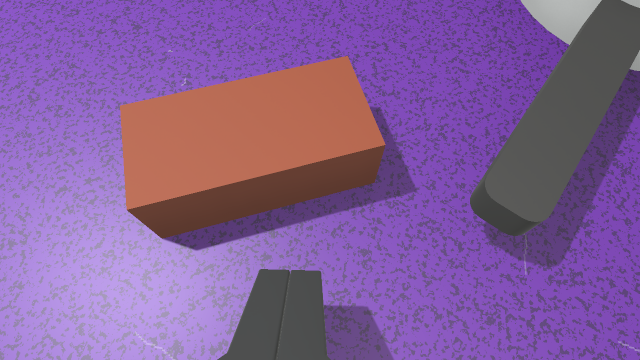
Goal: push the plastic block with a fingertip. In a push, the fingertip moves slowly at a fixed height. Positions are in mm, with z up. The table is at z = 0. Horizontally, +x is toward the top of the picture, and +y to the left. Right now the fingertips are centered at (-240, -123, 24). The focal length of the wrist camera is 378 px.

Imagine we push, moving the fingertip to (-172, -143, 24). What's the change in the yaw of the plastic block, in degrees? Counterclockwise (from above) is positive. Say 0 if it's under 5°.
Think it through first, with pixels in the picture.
The push goes from (290, 298) to (348, 119).
In the picture, it goes mostly up.
The center of mass is at (255, 146). Projected to the push's height, it's at (252, 135).
The push's line passes right of the center of mass.
Pushing up, right of the center of mass, turns it counterclockwise.
Answer: 28

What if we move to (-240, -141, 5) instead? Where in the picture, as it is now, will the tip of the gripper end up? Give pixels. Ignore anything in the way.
(344, 307)
